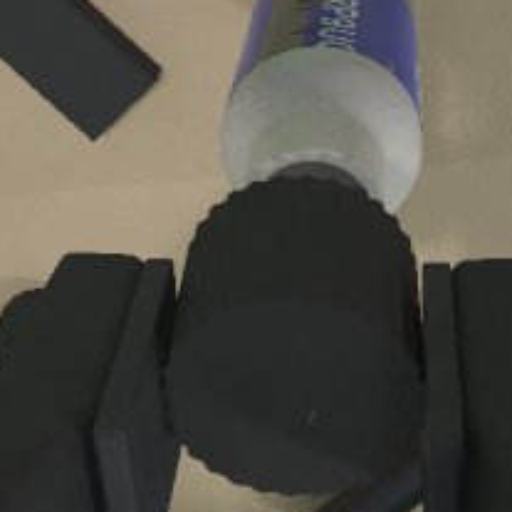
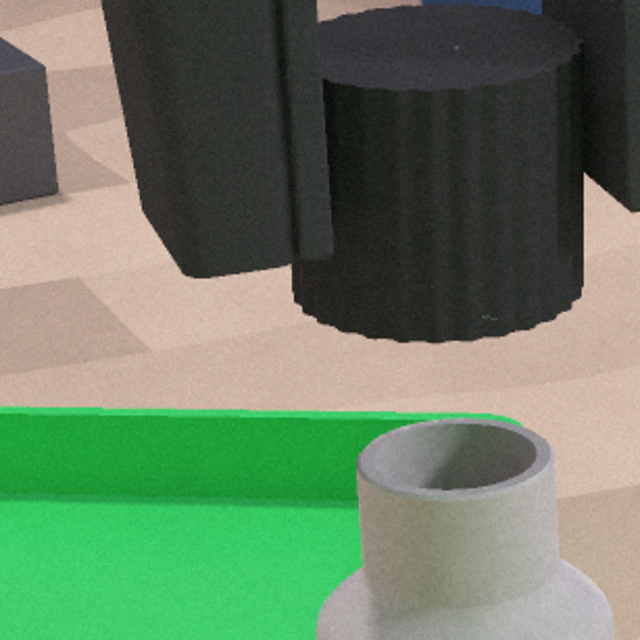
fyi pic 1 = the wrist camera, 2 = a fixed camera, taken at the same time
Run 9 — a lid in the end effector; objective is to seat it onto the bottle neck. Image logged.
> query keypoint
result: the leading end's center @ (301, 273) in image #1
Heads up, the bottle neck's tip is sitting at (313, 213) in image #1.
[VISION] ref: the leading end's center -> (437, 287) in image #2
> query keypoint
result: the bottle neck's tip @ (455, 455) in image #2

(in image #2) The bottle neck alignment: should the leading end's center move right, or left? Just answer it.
right
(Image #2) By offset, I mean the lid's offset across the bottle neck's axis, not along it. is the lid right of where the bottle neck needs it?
no
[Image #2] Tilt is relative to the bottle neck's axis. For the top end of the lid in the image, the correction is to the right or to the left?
left
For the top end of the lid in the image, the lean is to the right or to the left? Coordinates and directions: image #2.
right
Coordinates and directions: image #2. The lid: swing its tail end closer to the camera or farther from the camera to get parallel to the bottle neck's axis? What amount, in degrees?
farther, 1°
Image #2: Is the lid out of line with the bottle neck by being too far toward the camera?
No
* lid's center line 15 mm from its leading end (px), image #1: (294, 371)
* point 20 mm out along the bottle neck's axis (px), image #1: (301, 322)
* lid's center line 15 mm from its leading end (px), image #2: (433, 100)
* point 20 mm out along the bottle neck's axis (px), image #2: (442, 213)
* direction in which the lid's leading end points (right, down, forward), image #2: [0.05, 0.92, 0.38]
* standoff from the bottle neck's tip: 13.6 mm
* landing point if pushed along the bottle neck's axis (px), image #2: (445, 450)
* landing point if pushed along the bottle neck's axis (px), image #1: (309, 202)
